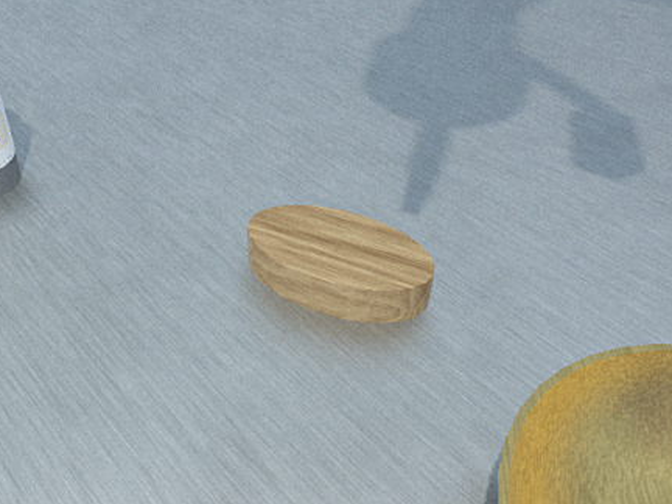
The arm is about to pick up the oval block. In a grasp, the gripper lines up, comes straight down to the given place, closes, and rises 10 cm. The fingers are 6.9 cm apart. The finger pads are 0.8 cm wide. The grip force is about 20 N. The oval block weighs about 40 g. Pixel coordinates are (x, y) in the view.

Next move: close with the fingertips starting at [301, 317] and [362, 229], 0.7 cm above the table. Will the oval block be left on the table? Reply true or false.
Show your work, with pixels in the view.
Way in: clear.
The fingers overlap it by 1.2 cm from their tips.
Width at the pads: 5.1 cm
Once gripped, the pads press on it head-on.
Weight: about 40 g
Center of mass: [337, 261], 0.1 cm horizontally from the middle of where it's gripped
The pads can hold that.
Answer: false
